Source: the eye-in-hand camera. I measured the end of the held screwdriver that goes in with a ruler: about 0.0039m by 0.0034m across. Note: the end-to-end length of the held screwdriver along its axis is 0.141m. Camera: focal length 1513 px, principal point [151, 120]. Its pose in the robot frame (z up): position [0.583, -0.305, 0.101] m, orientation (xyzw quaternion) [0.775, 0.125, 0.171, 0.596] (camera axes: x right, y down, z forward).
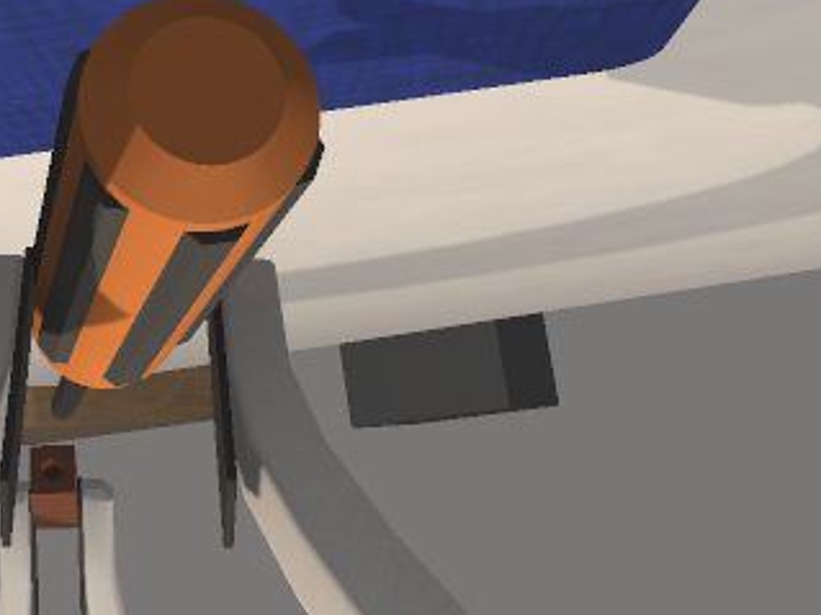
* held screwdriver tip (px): [62, 408]
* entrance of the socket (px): [52, 469]
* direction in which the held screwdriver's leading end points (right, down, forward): [-0.12, 0.32, 0.94]
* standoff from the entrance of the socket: 42.4 mm
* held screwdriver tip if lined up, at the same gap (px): [39, 387]
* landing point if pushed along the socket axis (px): [71, 487]
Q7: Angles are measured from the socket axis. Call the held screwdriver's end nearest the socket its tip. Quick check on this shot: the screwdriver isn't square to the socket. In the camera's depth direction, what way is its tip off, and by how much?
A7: Away from the camera, 11°
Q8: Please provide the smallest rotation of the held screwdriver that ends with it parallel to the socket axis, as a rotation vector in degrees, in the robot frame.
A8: [-11, -3, 5]
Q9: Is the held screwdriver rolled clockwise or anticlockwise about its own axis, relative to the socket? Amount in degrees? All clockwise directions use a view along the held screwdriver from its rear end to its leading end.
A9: Unclear from this view: probably between 21° clockwise and 7° anticlockwise. A closer look or another angle would help.
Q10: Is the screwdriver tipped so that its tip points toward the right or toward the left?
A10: Its tip points toward the left.
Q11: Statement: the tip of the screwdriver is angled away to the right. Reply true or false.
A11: false
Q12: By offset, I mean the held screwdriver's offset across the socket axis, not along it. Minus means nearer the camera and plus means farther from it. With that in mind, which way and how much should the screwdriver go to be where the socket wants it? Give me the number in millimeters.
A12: +3.8 mm
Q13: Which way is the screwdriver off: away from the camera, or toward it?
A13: toward
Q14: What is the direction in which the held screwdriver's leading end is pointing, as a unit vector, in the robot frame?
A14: [0.27, -0.96, 0.08]
